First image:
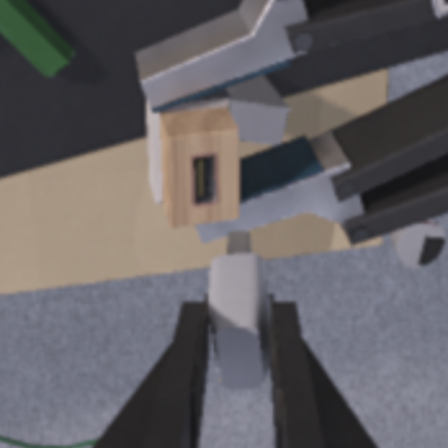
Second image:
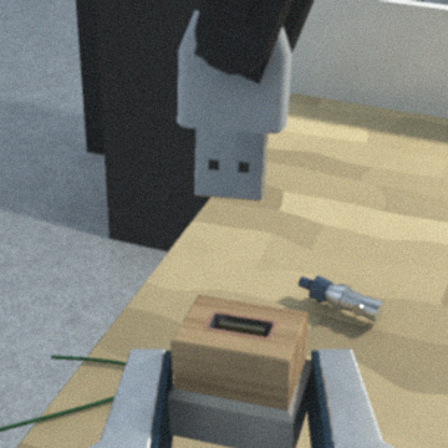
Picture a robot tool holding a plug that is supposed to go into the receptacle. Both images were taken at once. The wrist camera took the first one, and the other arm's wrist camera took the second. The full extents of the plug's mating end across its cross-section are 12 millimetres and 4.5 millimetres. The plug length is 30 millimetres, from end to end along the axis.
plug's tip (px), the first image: (241, 254)
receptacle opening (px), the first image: (204, 179)
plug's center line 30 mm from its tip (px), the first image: (239, 357)
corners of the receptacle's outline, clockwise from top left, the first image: (193, 157), (215, 154), (215, 201), (194, 204)
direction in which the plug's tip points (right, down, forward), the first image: [0.00, -0.33, 0.94]
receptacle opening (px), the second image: (240, 325)
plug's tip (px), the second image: (229, 195)
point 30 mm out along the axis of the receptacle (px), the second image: (237, 192)
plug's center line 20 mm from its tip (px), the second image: (234, 78)
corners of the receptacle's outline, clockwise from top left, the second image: (215, 313), (274, 322), (267, 337), (207, 327)
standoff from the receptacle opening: 30 mm
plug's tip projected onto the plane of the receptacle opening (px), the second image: (233, 328)
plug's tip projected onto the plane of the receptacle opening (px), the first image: (211, 182)

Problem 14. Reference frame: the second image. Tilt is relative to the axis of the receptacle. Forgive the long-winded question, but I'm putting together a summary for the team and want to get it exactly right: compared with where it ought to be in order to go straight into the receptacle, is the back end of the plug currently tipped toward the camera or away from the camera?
Away

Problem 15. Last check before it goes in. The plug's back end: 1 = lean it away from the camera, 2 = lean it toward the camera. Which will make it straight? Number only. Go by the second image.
2

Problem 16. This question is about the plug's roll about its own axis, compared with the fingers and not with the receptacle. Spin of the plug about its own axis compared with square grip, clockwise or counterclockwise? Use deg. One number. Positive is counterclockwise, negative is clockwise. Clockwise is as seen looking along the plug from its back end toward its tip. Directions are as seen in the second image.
6

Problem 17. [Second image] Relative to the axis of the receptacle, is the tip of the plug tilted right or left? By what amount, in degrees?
left, 4 deg

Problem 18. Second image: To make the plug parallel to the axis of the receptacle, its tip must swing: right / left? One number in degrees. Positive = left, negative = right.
-4

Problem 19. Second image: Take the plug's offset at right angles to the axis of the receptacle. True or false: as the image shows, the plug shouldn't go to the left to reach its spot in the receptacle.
True

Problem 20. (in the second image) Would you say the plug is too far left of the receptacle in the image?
Yes

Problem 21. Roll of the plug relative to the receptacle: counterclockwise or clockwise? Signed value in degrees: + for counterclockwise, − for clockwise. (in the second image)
6

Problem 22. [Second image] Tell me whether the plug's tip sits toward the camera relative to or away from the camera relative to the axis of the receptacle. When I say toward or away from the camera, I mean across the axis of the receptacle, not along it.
toward

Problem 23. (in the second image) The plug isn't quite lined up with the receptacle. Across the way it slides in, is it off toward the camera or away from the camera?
toward

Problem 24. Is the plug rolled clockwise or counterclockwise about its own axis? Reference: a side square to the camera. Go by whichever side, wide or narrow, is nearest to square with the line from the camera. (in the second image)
clockwise

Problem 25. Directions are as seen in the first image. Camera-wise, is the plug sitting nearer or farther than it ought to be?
farther

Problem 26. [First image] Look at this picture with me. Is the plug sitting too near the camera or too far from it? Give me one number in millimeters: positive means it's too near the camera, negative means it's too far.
-1 mm
